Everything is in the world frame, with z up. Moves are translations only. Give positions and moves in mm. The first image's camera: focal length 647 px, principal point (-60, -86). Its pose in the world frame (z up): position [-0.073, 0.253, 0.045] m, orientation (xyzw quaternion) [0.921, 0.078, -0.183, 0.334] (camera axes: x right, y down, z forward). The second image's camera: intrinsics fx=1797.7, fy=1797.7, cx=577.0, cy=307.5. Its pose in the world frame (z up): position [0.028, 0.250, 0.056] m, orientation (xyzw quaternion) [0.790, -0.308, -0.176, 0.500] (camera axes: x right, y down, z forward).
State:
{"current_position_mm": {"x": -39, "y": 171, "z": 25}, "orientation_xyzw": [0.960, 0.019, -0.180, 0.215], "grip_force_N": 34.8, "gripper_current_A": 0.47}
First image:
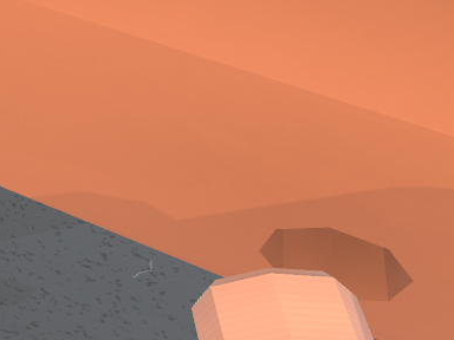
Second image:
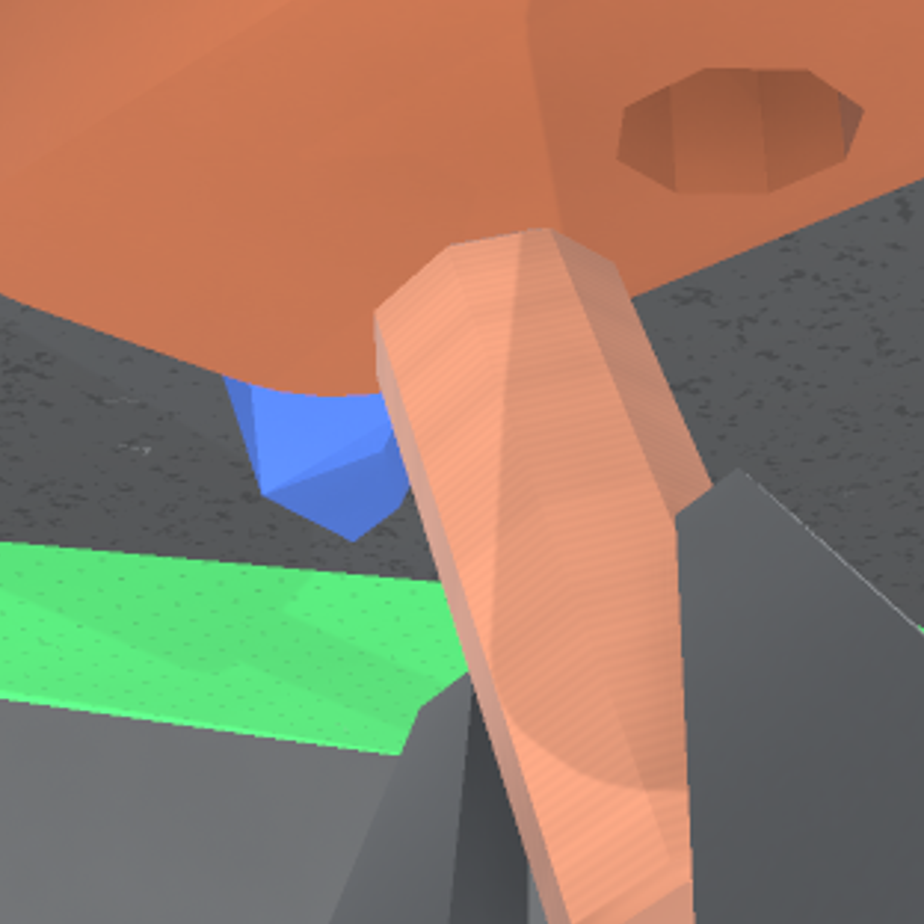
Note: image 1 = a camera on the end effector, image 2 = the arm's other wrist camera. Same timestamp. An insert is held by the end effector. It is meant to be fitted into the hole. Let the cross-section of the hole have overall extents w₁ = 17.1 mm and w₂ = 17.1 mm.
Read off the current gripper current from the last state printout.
0.47 A
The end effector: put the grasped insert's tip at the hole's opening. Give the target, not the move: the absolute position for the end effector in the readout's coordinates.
{"x": -27, "y": 158, "z": 11}
